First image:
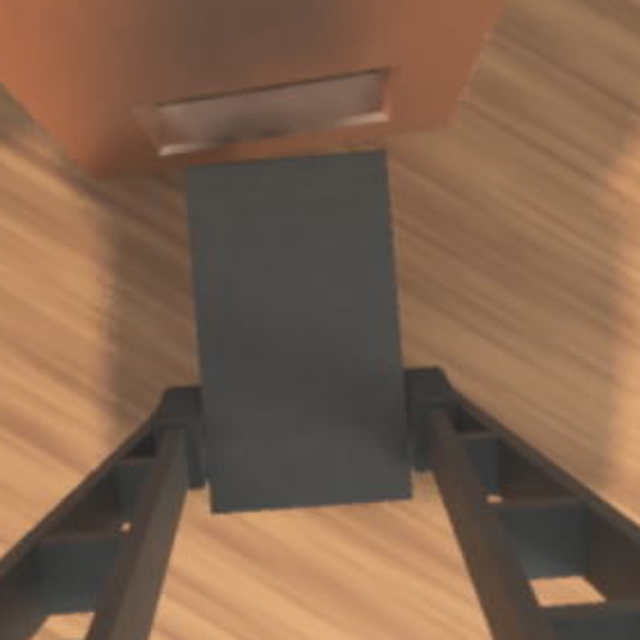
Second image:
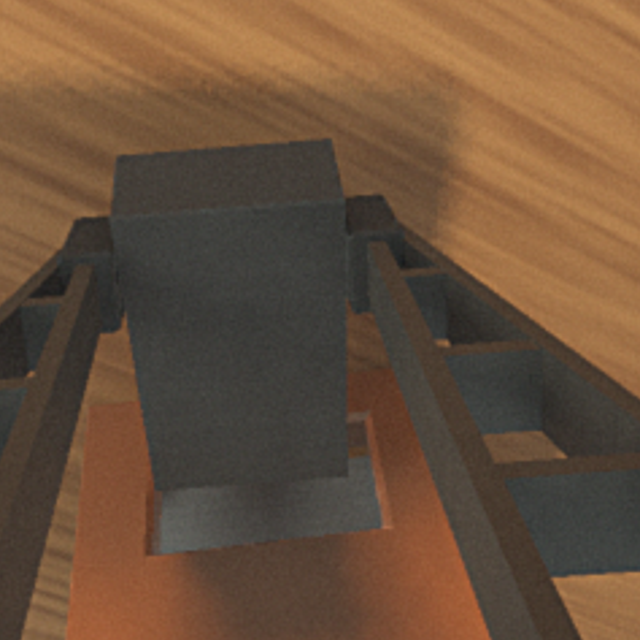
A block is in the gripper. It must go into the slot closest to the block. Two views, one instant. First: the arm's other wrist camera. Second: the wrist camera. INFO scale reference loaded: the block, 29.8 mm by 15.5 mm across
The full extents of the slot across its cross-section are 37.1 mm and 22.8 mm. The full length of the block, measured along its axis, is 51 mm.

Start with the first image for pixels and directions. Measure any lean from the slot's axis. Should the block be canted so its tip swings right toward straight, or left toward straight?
Left
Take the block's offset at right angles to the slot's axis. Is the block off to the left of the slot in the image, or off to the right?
It's off to the right.
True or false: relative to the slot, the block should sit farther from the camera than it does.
True
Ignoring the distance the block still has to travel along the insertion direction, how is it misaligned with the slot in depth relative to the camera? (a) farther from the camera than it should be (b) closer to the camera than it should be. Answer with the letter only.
b
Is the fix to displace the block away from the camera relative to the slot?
Yes
